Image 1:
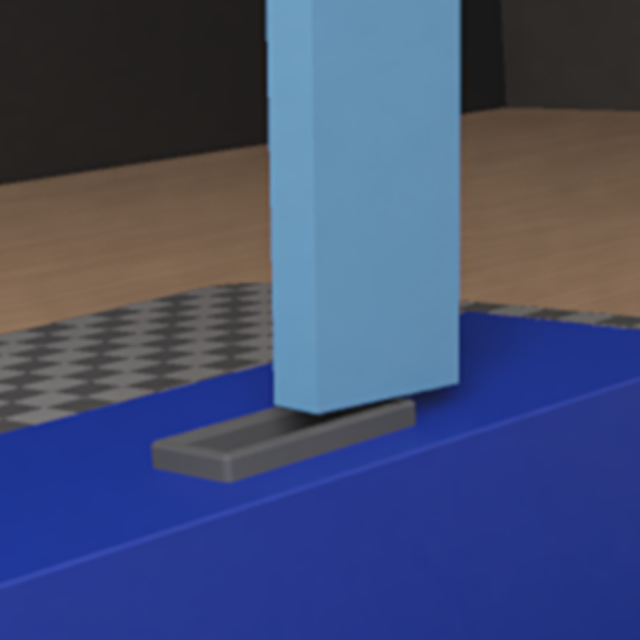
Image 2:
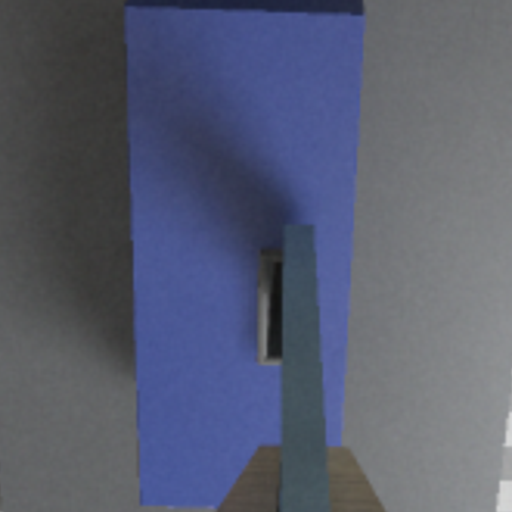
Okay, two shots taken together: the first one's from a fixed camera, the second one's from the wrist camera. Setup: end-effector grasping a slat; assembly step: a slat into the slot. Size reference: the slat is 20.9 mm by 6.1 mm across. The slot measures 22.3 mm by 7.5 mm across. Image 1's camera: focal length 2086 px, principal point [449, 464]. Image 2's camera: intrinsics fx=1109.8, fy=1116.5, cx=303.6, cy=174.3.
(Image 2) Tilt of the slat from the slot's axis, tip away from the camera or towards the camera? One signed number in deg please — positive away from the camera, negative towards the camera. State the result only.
3.4

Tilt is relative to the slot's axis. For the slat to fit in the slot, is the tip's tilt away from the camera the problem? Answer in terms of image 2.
Yes

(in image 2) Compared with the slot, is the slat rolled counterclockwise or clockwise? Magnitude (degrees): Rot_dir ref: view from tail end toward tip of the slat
Counterclockwise, 0.5°

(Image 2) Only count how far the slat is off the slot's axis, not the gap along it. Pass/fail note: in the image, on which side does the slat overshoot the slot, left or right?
Right

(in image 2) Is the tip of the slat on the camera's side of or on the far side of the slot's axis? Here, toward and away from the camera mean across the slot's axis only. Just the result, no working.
Camera's side

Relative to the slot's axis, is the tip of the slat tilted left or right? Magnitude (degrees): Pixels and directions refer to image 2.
Left, 1.6°

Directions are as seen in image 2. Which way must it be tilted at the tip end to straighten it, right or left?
right
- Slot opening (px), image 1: [286, 420]
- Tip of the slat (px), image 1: [369, 395]
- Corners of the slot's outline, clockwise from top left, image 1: [176, 440], [339, 393], [390, 401], [227, 449]
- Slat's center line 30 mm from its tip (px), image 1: [366, 99]
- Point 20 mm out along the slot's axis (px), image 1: [269, 222]
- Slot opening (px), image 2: [285, 311]
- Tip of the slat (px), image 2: [297, 272]
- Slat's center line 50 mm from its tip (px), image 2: [300, 404]
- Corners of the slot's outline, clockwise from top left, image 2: [268, 262], [305, 264], [302, 359], [266, 357]
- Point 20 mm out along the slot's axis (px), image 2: [282, 365]
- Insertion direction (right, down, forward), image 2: [0.02, -0.39, 0.92]
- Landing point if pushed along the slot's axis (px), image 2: [298, 270]
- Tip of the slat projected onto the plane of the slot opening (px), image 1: [369, 403]
